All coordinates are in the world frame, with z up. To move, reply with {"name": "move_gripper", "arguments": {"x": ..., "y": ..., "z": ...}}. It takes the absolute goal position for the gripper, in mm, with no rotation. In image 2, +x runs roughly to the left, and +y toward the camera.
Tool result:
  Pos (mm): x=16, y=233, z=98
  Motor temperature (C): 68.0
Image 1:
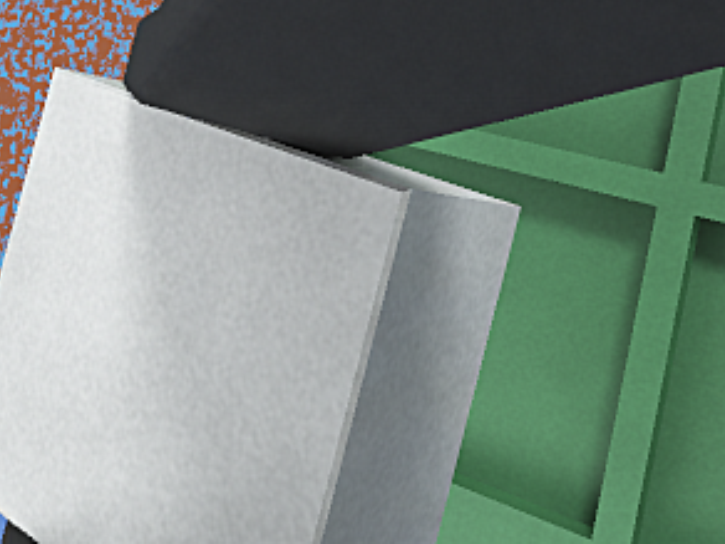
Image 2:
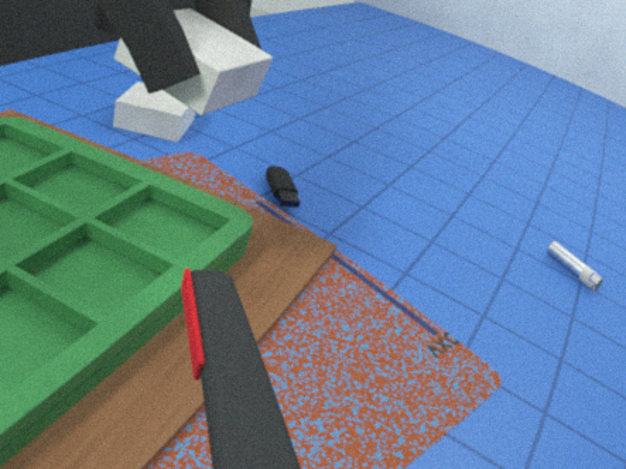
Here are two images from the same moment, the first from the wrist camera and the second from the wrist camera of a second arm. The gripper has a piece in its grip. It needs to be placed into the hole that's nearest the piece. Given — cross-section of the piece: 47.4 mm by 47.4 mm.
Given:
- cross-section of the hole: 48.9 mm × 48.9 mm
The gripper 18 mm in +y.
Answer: {"name": "move_gripper", "arguments": {"x": 16, "y": 251, "z": 98}}
